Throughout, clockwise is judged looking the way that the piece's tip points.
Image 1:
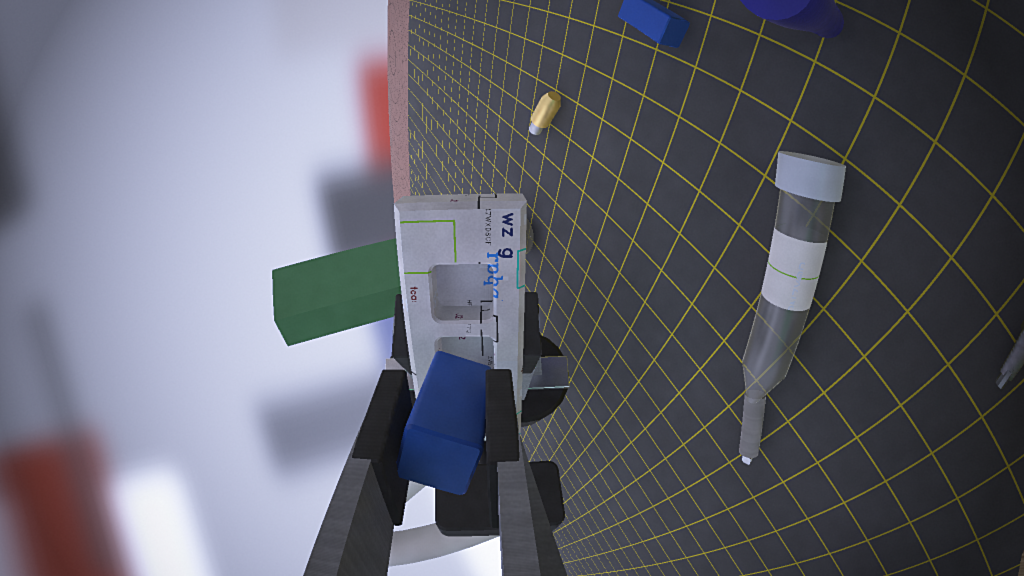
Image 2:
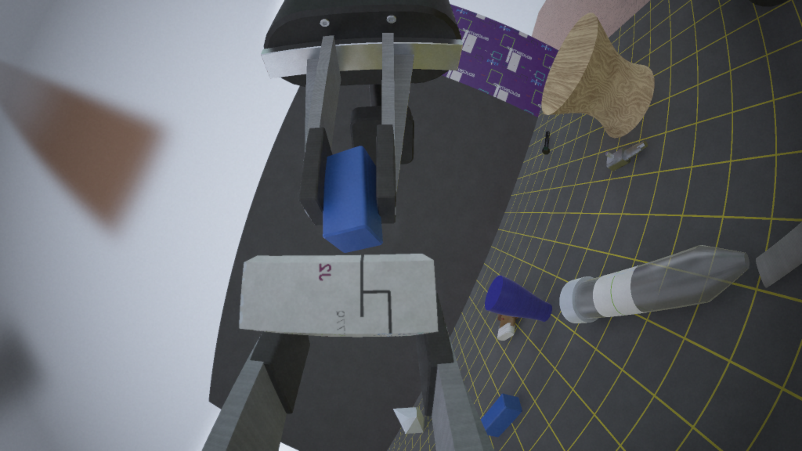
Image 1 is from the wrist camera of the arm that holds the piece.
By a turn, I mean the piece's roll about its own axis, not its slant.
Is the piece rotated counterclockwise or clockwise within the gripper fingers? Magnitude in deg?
clockwise, 19 degrees
